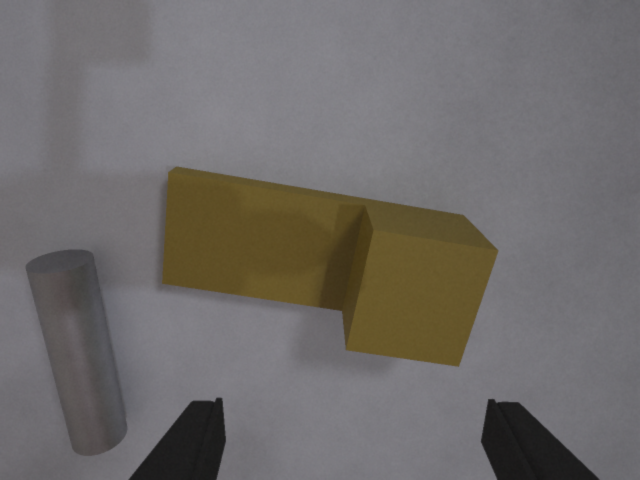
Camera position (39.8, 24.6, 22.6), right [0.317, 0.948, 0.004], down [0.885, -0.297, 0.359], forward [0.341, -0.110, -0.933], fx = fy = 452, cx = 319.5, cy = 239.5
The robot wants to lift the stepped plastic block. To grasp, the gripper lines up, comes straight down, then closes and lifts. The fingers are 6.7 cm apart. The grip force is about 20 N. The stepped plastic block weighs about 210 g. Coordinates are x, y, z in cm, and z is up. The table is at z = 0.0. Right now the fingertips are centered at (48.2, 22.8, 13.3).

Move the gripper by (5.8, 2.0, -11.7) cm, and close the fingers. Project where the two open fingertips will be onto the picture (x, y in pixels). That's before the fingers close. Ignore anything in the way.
(342, 332) and (466, 332)

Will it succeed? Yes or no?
No
